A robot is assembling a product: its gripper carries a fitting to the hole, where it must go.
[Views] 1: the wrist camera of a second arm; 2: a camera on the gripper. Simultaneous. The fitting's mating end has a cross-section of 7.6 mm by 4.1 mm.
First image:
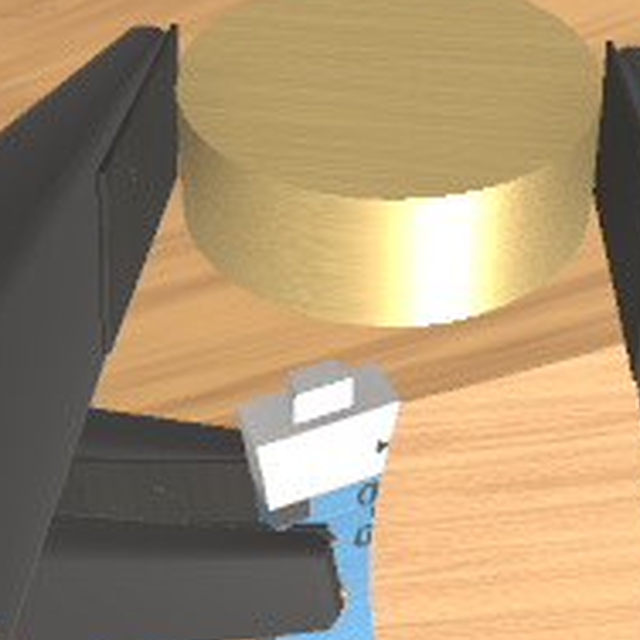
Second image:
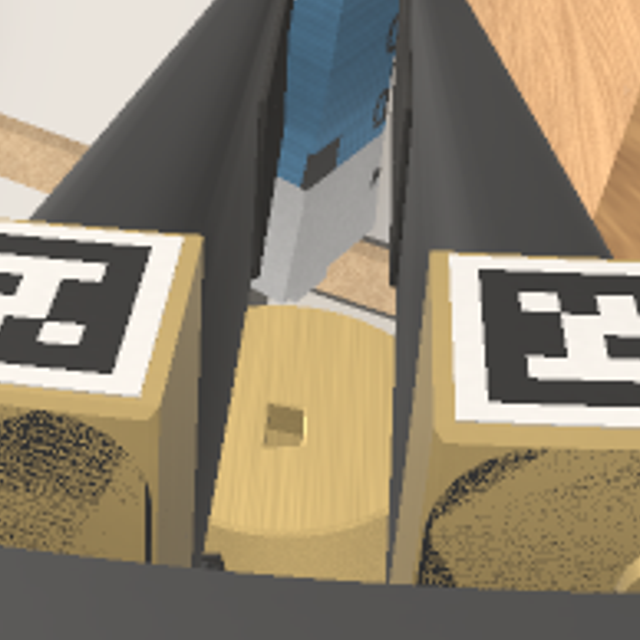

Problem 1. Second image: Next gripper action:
Swing the fitting's rear end 6° left, pivoting on its leading end. Roll it 33° counterclockwise, as seen from its rear end. Move the fitting 0.49 cm farther from the camera. Then guide it straight in.
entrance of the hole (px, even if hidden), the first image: (360, 192)
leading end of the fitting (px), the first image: (317, 375)
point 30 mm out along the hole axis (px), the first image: (356, 391)
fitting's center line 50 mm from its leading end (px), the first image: (315, 599)
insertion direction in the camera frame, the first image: [-0.05, -0.89, -0.45]
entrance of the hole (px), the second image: (285, 424)
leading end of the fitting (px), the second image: (296, 283)
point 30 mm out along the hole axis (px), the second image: (297, 246)
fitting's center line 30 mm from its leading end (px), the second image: (338, 71)
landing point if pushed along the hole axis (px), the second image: (285, 451)
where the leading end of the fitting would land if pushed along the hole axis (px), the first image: (317, 187)
